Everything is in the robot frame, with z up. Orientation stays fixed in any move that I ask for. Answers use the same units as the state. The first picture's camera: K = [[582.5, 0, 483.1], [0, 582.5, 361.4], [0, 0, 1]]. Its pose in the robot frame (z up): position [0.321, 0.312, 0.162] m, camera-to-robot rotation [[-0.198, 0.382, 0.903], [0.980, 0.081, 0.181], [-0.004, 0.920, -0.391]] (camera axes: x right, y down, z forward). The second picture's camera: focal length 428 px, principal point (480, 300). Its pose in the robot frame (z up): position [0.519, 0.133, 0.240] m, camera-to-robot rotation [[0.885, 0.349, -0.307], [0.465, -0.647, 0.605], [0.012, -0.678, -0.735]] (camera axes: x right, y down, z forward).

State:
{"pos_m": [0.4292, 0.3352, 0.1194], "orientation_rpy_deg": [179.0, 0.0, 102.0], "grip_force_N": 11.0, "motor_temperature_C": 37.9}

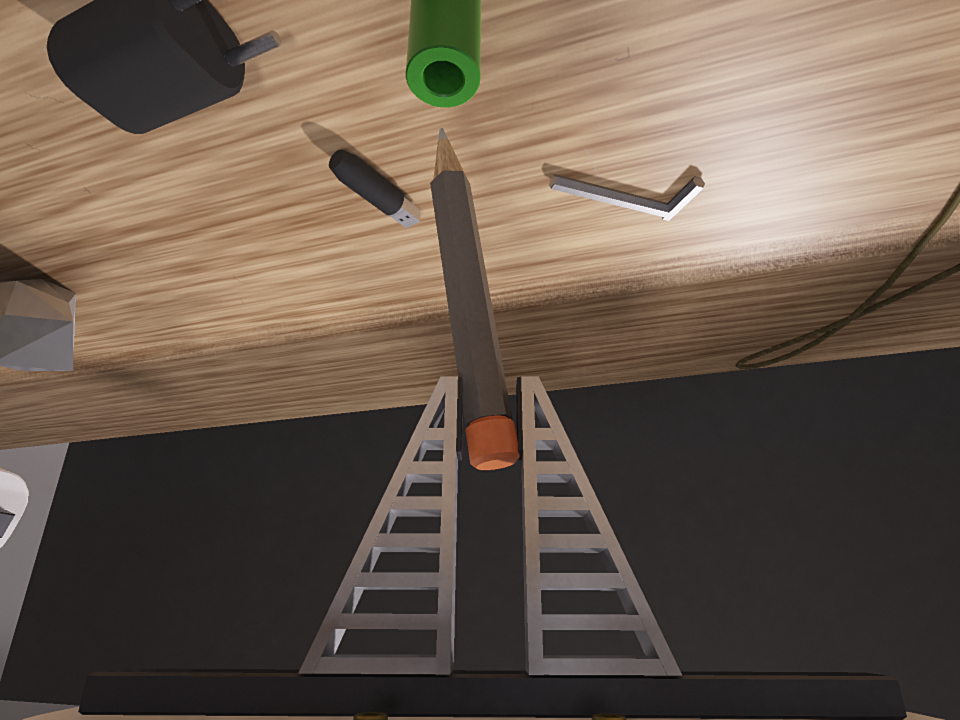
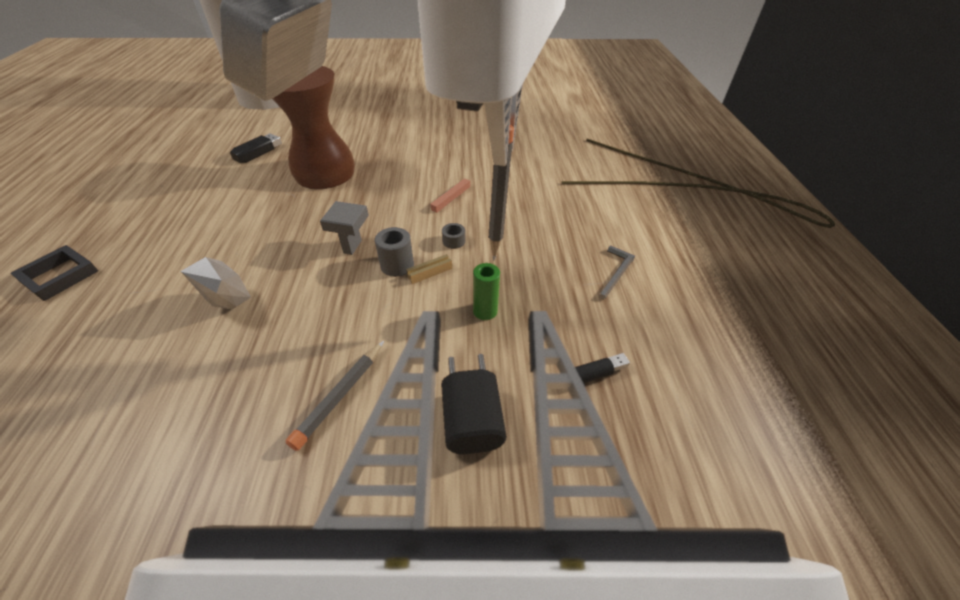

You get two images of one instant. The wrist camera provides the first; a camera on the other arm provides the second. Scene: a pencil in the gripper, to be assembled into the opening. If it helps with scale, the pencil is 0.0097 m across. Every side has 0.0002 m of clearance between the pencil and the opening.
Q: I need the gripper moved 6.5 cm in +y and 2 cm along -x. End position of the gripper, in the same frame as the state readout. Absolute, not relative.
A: [0.4092, 0.4002, 0.1194]
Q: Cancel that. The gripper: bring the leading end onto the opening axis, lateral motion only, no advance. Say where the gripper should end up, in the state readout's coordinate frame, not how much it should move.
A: [0.4245, 0.3346, 0.1194]
